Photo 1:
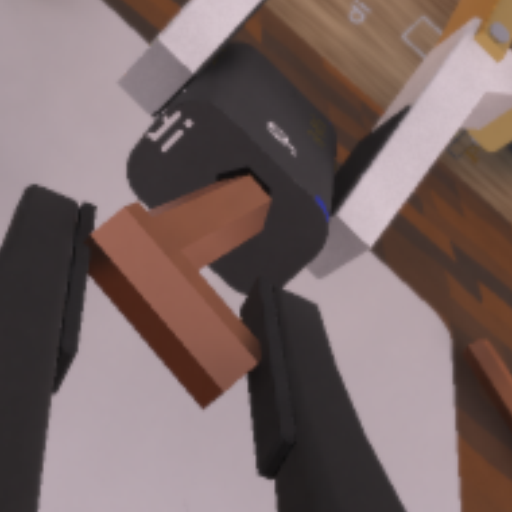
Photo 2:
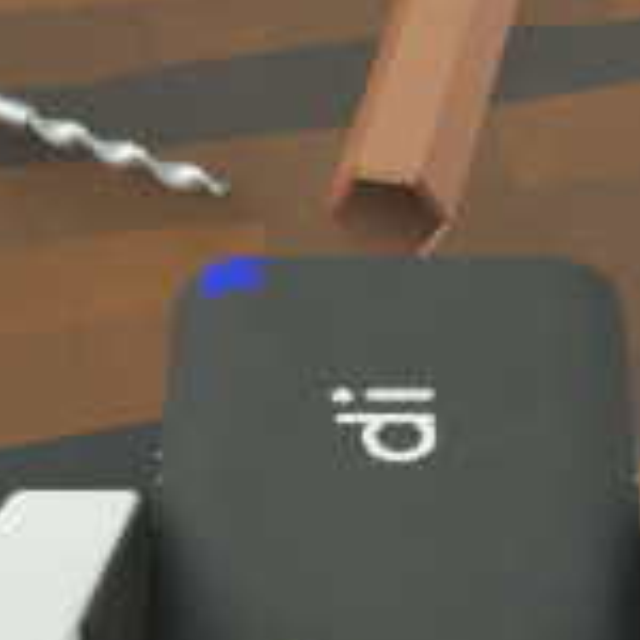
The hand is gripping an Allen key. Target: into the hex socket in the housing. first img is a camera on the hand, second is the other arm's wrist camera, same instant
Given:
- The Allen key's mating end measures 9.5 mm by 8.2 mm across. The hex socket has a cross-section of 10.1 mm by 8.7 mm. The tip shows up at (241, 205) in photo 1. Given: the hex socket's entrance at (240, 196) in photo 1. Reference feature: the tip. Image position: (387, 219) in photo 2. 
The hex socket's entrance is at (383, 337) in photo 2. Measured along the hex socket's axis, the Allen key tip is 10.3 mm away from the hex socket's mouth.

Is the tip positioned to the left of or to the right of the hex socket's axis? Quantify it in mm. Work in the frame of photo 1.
right, 0.6 mm
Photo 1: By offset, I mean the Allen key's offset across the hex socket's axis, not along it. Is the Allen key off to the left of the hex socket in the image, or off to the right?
It's off to the right.
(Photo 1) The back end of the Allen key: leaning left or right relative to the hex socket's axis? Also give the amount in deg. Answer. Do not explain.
left, 11 degrees
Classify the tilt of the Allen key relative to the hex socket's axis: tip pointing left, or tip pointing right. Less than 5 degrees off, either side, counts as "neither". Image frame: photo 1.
right
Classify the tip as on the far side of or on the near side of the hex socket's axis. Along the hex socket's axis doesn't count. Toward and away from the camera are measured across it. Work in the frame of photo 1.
near side
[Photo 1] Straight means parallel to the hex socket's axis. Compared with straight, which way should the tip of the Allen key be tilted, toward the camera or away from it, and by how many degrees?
Toward the camera, 5°
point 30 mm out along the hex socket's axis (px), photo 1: (217, 257)
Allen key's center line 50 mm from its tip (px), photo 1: (129, 263)
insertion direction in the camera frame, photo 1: [0.15, -0.26, 0.96]
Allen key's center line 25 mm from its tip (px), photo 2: (452, 14)
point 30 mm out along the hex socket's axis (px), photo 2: (385, 70)
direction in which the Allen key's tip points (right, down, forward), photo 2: [-0.20, 0.76, -0.62]
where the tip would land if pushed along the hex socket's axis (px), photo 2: (386, 317)
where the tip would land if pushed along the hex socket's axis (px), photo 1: (247, 187)
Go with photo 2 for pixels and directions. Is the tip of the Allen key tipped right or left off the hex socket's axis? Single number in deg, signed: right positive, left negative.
-12
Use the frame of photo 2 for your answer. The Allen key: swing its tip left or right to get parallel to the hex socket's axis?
right
